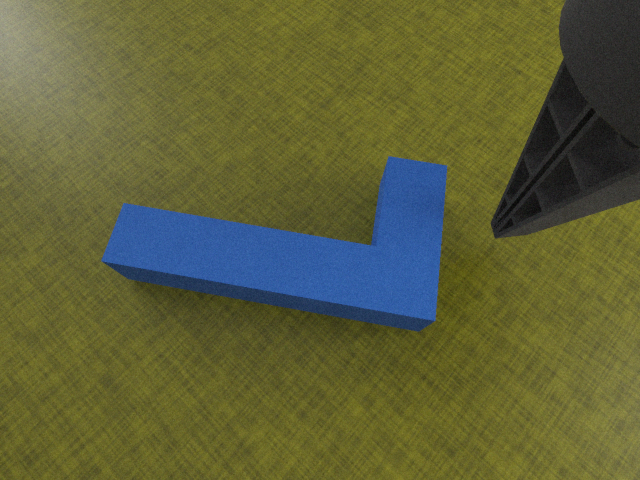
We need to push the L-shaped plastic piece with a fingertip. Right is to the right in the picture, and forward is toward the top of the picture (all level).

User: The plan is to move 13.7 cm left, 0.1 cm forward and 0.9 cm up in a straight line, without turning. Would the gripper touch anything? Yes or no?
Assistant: Yes
